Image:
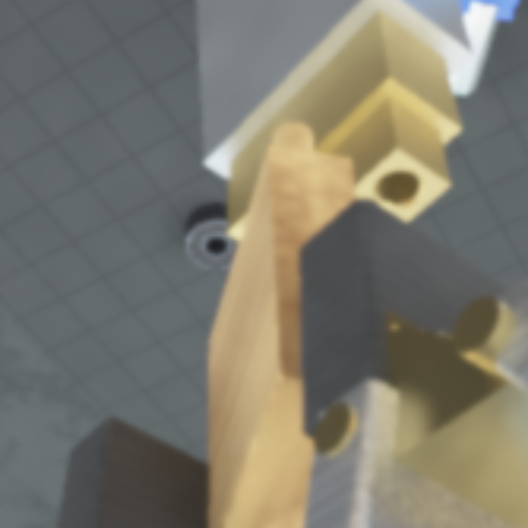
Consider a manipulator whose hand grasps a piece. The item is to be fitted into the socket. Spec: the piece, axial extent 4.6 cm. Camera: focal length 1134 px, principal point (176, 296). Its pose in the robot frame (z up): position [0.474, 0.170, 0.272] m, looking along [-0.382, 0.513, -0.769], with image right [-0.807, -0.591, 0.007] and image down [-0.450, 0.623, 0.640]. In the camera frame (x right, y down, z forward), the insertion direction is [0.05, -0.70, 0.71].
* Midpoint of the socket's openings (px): (342, 238)
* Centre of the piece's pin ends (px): (272, 200)
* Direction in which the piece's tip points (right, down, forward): [0.03, -0.70, 0.71]
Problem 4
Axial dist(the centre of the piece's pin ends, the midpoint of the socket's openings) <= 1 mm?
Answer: Yes
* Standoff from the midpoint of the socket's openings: 0 mm
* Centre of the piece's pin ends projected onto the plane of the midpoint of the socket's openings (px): (272, 198)
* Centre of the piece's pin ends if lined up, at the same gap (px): (343, 240)
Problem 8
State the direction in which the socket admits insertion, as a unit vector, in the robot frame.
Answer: [0.00, -0.10, -0.99]
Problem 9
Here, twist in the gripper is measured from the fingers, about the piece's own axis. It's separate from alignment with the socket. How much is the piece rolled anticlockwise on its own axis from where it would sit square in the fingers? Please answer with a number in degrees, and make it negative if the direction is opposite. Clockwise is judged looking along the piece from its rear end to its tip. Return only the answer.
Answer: 26
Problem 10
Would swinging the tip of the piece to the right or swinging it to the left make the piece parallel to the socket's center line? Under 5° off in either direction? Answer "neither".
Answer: neither
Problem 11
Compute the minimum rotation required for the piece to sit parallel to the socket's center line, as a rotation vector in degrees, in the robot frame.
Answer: [-1, 1, 0]
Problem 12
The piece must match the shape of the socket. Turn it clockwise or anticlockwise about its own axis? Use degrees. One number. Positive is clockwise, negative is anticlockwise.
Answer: 26
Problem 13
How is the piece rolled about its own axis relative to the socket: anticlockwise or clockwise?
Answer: Anticlockwise
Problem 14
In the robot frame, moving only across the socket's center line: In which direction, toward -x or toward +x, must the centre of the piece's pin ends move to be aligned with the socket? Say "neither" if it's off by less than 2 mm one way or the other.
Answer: -x
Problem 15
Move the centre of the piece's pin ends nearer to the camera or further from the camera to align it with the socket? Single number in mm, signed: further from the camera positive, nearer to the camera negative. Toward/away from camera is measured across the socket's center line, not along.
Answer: 8
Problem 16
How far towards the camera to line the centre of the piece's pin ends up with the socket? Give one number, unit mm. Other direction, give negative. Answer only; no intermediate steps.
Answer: -8
